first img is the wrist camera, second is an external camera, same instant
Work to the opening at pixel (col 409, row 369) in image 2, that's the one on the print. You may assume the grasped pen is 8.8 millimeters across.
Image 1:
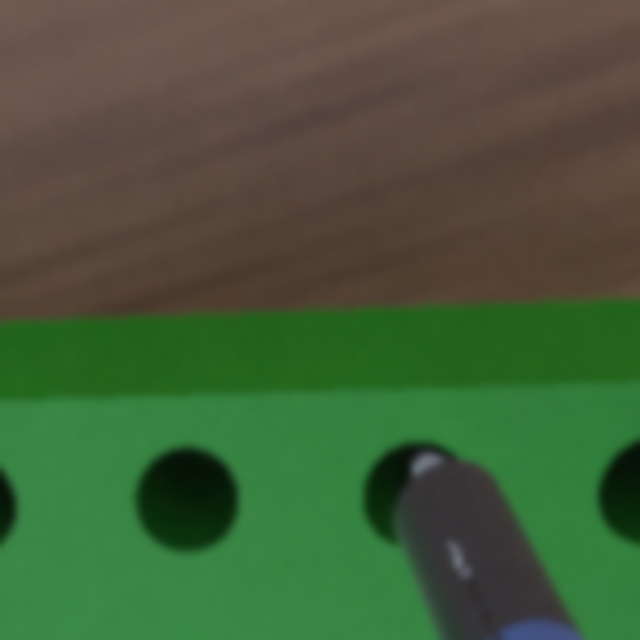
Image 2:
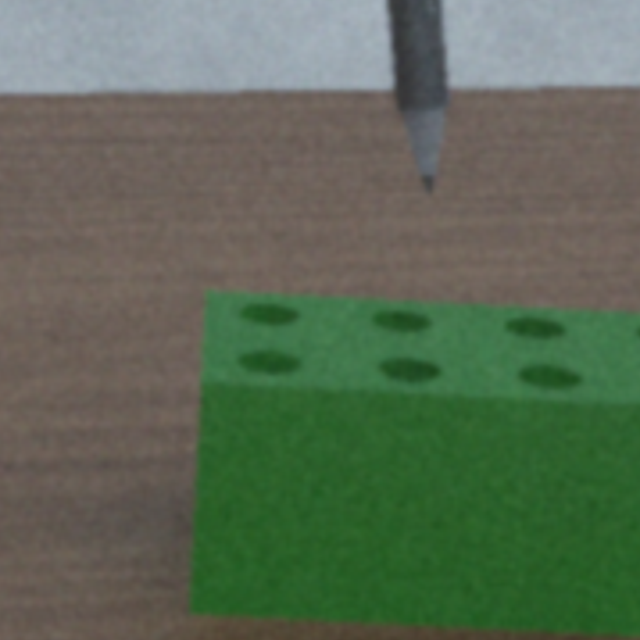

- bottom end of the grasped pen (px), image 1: (422, 457)
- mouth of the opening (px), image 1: (416, 495)
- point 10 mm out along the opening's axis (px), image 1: (415, 523)
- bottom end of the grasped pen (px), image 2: (429, 194)
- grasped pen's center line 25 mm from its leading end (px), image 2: (417, 40)
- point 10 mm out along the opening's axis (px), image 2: (414, 314)
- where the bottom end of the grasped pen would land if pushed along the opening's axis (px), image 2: (412, 397)
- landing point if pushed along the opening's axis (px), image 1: (423, 367)
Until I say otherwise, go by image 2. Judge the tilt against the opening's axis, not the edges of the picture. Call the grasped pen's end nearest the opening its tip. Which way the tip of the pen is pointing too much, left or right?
It points too much to the right.
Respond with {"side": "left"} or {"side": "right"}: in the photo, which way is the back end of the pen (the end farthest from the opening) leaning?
{"side": "left"}
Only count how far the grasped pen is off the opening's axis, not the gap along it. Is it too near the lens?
Yes
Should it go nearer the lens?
No
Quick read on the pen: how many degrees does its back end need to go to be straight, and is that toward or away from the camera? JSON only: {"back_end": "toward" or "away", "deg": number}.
{"back_end": "toward", "deg": 3}
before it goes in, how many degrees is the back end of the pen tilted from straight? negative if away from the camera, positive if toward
-3°
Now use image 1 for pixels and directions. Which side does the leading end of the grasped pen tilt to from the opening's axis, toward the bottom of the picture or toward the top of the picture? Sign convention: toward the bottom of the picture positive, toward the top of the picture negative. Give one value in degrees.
-3
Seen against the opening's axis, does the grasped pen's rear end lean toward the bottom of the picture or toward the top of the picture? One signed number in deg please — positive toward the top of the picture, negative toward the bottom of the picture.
-3
